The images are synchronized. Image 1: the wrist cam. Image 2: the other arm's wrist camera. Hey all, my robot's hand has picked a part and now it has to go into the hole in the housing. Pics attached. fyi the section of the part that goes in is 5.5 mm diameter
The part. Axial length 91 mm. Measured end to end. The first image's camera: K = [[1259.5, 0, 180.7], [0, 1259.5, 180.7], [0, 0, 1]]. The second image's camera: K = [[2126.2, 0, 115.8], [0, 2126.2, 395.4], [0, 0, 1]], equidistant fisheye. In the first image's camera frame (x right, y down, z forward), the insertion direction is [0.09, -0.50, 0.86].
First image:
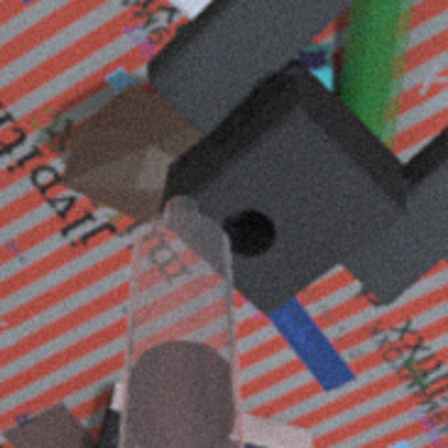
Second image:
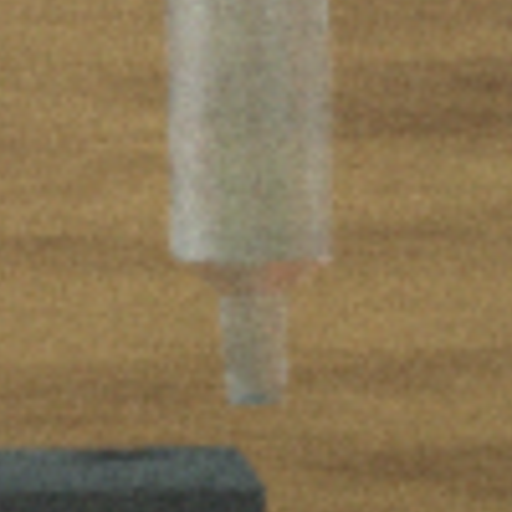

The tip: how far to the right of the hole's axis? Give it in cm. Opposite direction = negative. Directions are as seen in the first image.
-0.9

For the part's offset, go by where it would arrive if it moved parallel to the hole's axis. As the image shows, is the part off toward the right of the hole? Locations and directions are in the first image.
No

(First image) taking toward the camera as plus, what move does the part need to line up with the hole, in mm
-5 mm

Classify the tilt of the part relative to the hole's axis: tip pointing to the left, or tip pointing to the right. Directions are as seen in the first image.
Left

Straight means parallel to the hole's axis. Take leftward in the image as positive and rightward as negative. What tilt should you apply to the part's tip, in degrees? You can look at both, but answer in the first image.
-5°

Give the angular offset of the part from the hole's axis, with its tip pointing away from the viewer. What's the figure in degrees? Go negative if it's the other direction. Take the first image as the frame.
4

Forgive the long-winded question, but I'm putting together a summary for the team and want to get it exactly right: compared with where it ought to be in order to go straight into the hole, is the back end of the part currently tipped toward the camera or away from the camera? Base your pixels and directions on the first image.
Toward

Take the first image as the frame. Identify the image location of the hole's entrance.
(248, 233)

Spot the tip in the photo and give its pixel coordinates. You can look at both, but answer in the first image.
(181, 210)

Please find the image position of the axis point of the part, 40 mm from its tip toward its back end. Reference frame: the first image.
(181, 388)

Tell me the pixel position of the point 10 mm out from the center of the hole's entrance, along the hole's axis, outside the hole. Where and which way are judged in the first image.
(245, 273)

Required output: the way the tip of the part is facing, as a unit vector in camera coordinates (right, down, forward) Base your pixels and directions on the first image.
[0.00, -0.45, 0.89]

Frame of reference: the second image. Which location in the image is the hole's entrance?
(123, 455)

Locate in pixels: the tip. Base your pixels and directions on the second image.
(256, 400)

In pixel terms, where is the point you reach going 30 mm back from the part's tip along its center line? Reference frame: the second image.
(247, 10)

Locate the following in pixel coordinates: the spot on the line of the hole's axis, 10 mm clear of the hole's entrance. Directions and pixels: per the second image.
(122, 324)

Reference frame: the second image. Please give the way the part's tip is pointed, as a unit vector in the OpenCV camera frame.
[0.03, 0.99, 0.16]

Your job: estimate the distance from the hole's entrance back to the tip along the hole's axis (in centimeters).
0.4 cm

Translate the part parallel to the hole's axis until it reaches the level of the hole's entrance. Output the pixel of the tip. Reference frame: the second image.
(256, 451)

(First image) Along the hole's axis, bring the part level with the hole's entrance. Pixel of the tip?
(184, 194)
